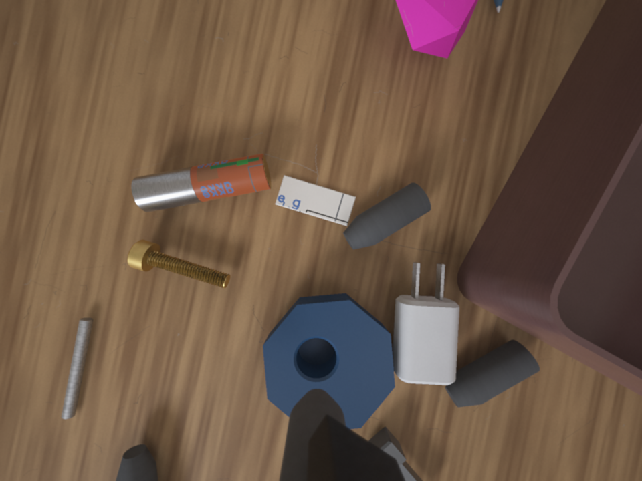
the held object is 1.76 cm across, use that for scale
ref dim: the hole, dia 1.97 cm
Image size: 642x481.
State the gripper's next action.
It's lined up and straight, so push it straight in.
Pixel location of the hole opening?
[316, 359]
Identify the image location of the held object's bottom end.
[316, 403]
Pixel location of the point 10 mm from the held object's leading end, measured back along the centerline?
[316, 421]
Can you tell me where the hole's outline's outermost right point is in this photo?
[336, 359]
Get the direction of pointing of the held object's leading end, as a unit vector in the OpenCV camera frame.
[-0.01, 0.01, 1.00]
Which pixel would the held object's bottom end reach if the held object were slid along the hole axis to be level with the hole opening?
[317, 359]
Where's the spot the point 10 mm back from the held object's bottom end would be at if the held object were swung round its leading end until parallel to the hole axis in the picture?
[316, 421]
